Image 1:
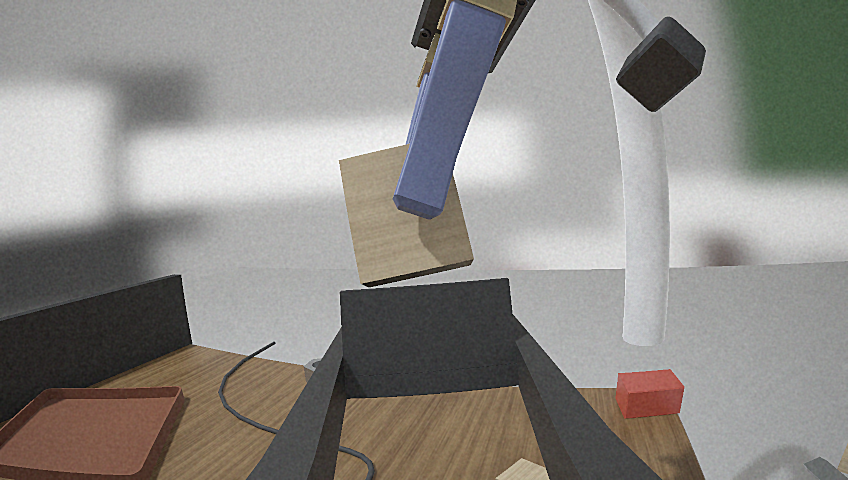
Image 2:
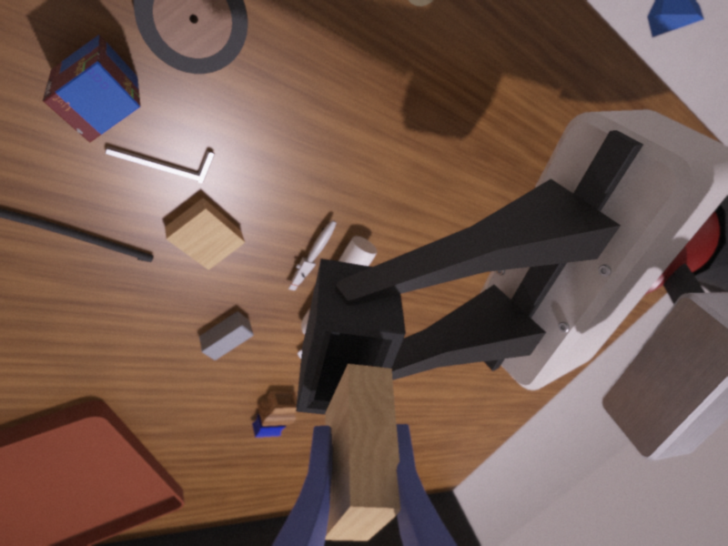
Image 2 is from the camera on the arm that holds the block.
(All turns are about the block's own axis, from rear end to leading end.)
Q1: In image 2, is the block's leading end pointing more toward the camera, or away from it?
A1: away

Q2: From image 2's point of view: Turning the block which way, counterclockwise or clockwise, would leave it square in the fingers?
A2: counterclockwise
